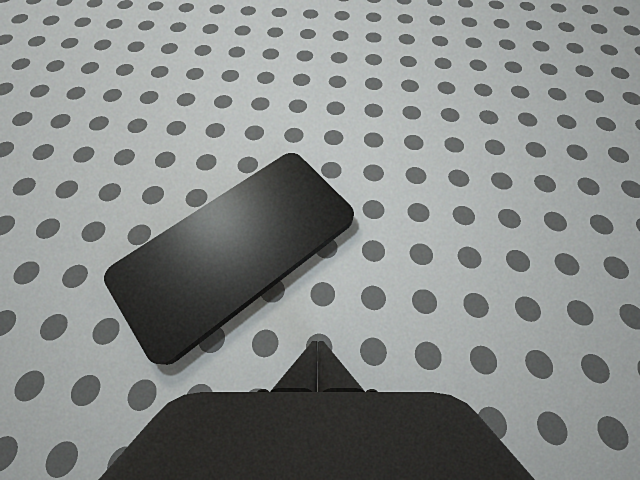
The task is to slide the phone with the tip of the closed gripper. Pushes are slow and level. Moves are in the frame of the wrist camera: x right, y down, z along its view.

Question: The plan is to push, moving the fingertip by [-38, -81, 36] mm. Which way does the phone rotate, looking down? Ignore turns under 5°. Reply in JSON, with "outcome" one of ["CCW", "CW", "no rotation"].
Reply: {"outcome": "CCW"}

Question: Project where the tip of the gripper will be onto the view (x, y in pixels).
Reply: [261, 209]

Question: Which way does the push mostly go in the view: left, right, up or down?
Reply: up
